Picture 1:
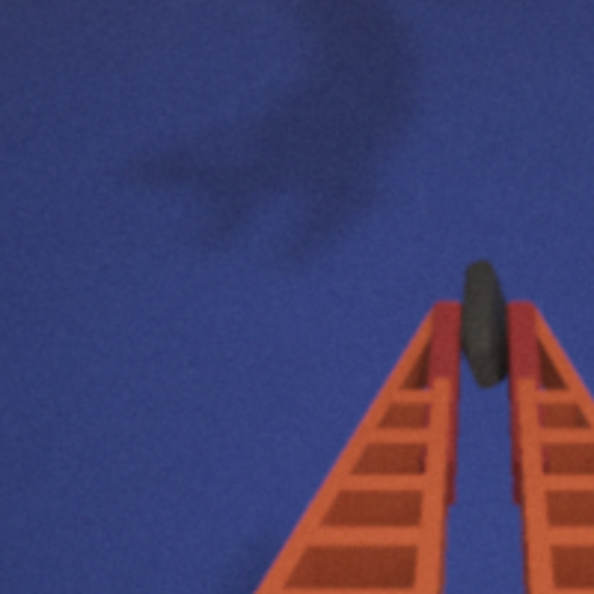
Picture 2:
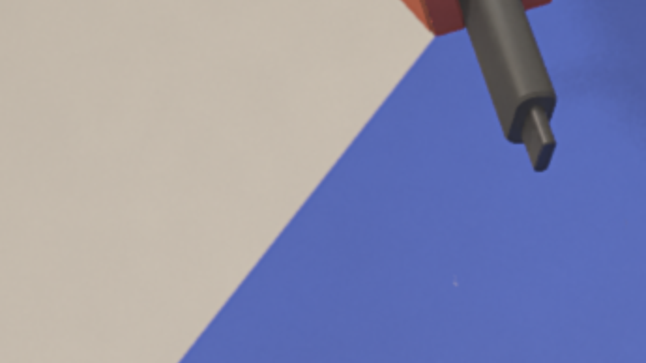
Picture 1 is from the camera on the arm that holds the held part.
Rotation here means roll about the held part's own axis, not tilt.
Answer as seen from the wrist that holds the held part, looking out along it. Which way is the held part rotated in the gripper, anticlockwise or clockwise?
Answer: Anticlockwise
